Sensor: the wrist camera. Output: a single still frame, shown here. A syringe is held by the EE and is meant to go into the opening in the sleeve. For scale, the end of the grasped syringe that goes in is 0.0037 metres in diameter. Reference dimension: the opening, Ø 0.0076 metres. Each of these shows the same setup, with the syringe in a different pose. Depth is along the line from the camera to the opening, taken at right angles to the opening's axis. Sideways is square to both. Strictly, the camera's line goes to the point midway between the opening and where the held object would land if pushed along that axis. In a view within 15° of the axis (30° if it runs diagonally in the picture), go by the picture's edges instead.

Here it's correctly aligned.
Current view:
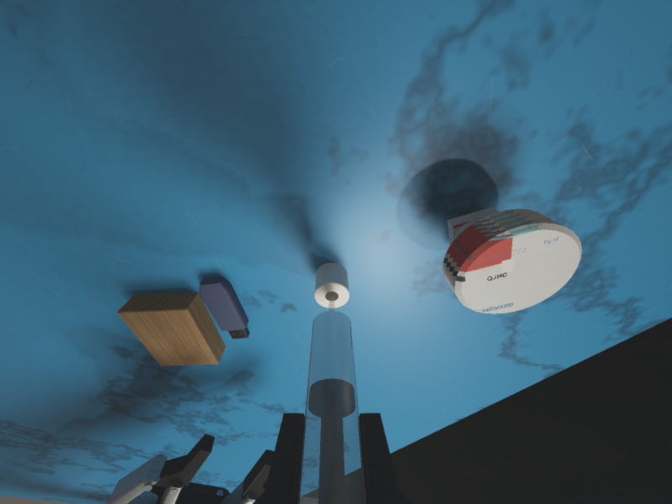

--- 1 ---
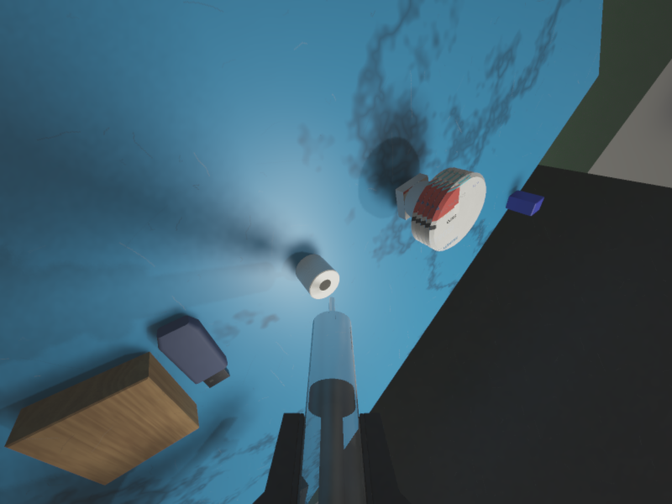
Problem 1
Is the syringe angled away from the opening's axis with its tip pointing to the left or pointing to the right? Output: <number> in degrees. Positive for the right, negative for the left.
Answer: 28

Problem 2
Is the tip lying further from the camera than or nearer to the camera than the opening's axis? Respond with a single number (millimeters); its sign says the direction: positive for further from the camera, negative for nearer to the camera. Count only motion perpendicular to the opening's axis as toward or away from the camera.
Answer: 4.4

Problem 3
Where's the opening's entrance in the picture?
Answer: (325, 285)

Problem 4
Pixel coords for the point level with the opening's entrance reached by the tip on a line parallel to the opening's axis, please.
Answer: (325, 291)

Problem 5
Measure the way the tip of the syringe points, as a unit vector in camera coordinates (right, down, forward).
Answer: [0.00, -0.54, 0.84]

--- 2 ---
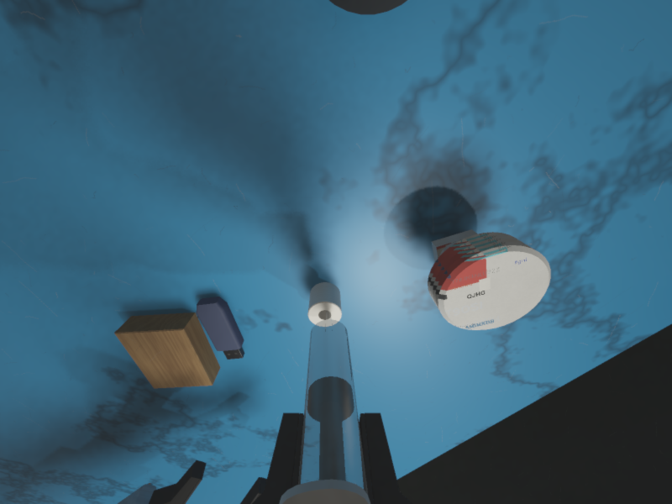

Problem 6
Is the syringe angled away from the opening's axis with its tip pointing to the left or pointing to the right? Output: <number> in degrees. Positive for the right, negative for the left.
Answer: -1

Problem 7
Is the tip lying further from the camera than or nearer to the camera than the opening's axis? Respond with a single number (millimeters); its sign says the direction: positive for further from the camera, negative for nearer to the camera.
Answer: -2.1

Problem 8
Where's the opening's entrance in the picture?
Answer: (324, 315)

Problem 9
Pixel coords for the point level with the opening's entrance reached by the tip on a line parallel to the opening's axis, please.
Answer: (328, 312)

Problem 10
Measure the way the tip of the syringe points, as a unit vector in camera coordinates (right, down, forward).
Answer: [-0.03, -0.37, 0.93]

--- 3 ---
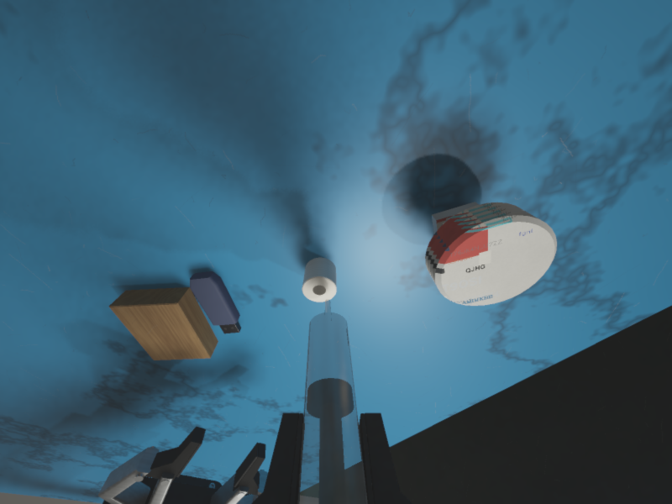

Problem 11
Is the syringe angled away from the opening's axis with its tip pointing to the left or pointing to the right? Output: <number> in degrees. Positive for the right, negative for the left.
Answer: -2

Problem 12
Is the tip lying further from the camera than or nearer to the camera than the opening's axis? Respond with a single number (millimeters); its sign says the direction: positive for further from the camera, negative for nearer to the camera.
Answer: 2.9

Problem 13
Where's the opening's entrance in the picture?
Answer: (319, 290)

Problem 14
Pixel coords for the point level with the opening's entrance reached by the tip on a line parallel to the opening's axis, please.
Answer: (327, 294)

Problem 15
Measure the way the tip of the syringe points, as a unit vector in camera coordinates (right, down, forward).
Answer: [-0.03, -0.51, 0.86]

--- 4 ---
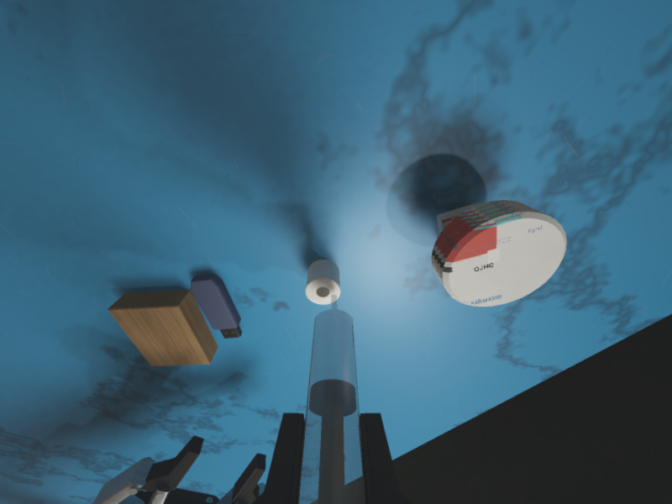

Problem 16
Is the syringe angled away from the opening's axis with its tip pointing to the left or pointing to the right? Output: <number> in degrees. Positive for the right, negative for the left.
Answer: 1

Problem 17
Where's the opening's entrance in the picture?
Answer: (322, 292)

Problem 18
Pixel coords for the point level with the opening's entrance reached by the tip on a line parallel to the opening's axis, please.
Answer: (334, 292)

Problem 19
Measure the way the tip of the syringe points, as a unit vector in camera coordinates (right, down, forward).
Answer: [0.02, -0.57, 0.82]
